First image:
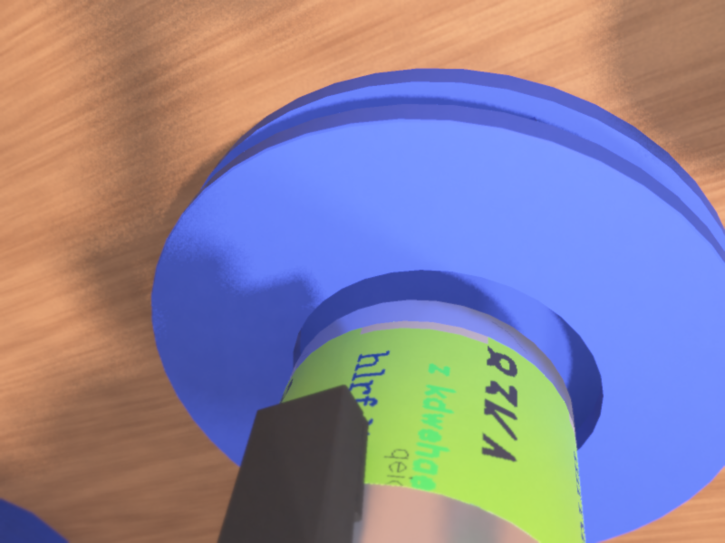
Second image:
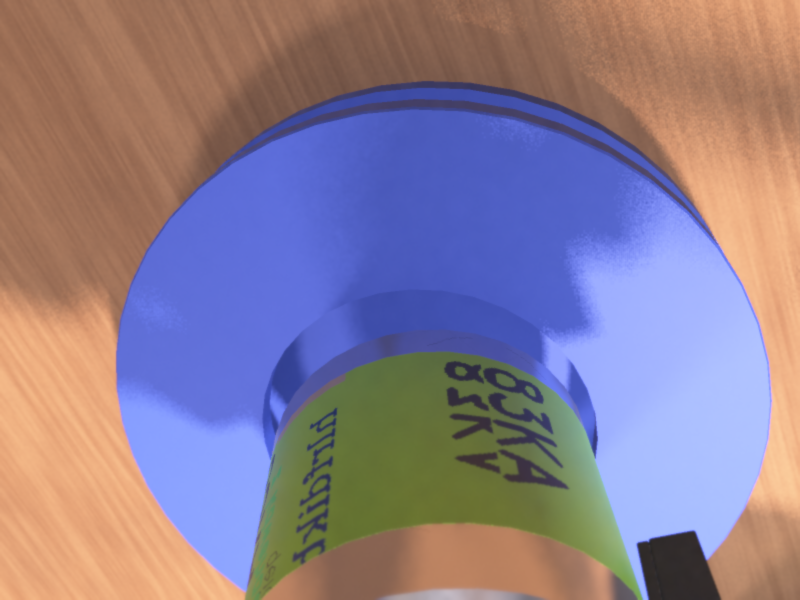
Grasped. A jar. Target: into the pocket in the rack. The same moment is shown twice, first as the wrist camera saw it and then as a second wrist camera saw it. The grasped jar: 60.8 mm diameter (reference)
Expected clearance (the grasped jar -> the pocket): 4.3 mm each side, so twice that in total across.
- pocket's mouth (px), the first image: (441, 391)
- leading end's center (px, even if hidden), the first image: (427, 412)
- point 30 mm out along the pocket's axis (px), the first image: (422, 505)
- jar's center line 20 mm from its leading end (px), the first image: (416, 481)
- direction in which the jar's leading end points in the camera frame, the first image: [0.18, -0.51, 0.84]
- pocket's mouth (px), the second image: (426, 440)
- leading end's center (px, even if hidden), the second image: (429, 456)
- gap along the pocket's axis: 7.9 mm
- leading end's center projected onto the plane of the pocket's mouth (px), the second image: (432, 432)
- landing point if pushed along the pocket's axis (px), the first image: (432, 386)
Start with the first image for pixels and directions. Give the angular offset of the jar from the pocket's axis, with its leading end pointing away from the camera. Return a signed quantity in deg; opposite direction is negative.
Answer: 8.0
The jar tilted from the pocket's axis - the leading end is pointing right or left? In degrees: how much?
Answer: 1.2 degrees left
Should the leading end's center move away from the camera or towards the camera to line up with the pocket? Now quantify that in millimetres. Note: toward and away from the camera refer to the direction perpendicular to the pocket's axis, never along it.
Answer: 1.1 mm away
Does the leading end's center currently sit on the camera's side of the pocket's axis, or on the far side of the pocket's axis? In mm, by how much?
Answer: 1.1 mm to the camera's side
